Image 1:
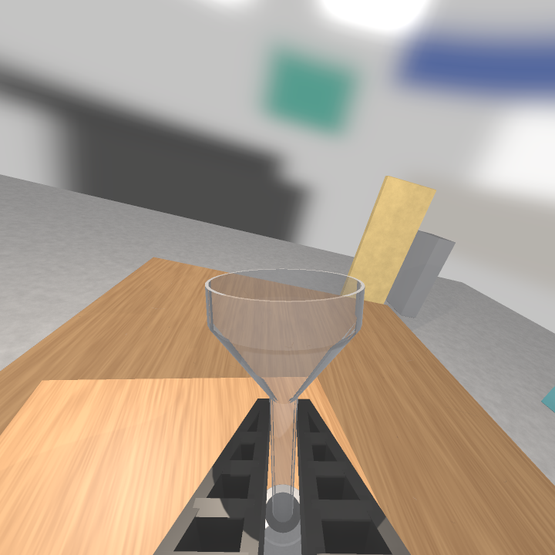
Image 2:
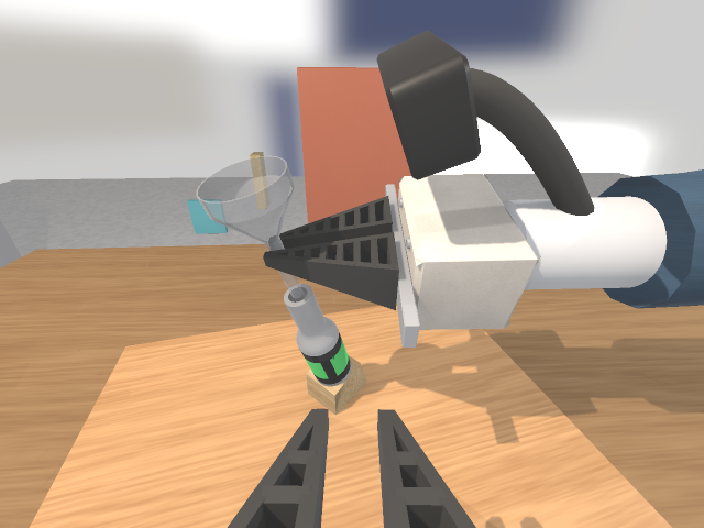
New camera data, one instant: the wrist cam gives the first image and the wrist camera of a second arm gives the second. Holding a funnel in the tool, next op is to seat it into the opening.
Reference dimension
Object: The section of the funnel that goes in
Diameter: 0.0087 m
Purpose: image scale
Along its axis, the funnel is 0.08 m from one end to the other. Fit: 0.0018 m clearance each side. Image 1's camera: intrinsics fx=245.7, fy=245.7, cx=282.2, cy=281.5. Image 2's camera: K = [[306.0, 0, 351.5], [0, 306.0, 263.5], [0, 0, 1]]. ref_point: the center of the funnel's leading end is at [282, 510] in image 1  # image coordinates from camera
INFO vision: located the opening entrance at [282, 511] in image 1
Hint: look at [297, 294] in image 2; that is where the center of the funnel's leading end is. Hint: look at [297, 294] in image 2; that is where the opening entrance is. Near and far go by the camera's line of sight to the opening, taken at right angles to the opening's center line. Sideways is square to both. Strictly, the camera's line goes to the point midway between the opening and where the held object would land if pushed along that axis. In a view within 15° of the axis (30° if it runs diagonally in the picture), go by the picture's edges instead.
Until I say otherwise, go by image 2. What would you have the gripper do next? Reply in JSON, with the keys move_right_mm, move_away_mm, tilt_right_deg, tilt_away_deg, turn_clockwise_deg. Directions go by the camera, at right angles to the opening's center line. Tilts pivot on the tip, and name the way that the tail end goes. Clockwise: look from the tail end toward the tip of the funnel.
{"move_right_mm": 0.1, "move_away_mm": 0.0, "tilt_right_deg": 0, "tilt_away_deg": 0, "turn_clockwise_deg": 0}
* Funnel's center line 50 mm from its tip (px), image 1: [283, 377]
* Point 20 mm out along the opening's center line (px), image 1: [283, 462]
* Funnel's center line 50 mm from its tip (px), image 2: [267, 230]
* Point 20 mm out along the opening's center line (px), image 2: [286, 271]
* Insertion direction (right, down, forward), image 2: [0.19, 0.72, 0.66]
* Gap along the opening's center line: 0.2 mm
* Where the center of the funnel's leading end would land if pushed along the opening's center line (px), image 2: [297, 294]
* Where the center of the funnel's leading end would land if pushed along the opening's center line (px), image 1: [282, 510]
